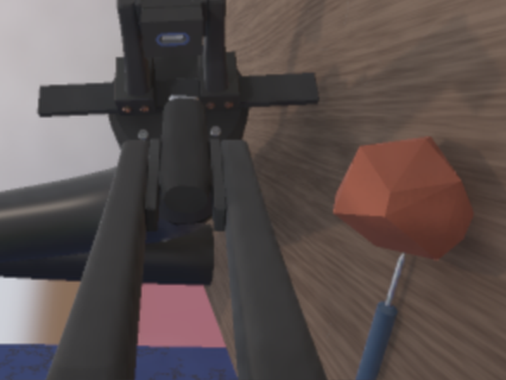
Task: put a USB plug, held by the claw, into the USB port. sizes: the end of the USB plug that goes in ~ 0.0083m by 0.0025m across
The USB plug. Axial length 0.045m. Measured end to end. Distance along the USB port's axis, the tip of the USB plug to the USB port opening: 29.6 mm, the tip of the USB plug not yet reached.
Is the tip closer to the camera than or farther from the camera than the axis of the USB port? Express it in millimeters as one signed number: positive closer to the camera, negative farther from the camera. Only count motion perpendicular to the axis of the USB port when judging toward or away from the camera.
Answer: 0
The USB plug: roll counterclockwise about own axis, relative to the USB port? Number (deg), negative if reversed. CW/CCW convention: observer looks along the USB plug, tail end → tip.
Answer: -6
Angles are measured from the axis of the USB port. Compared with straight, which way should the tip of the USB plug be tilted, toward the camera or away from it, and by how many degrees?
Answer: Toward the camera, 16°
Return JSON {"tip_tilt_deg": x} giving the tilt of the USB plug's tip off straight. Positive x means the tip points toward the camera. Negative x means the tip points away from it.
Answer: {"tip_tilt_deg": -16}
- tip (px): (184, 99)
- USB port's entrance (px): (172, 39)
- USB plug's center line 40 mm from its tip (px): (185, 185)
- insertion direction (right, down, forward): [-0.03, -0.66, 0.75]
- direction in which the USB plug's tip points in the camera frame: [0.00, -0.44, 0.90]
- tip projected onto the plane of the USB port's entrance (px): (181, 39)
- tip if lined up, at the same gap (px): (174, 99)
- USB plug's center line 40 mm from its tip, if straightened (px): (190, 222)
